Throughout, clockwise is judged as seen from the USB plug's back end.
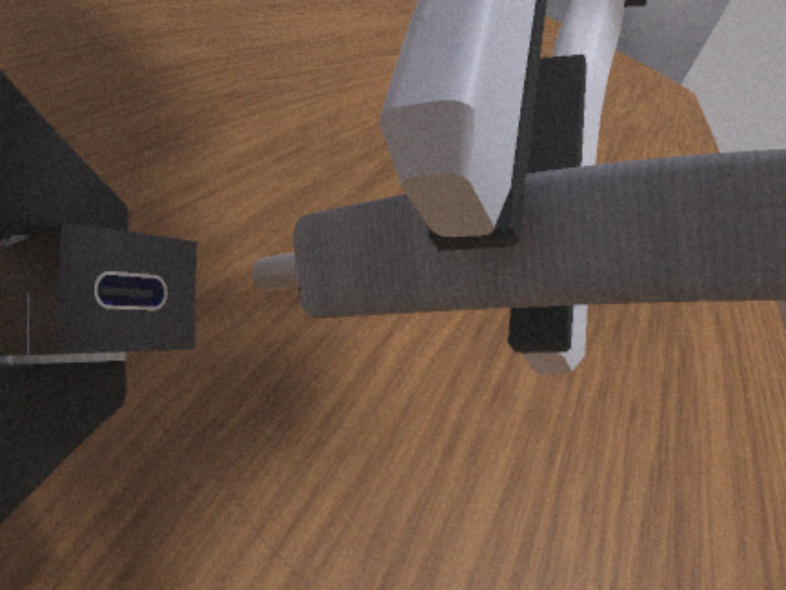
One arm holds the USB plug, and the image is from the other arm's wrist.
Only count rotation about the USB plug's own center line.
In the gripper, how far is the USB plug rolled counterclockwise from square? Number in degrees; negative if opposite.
30.7
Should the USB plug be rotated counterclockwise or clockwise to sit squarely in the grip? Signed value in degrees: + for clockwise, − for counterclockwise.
30.7
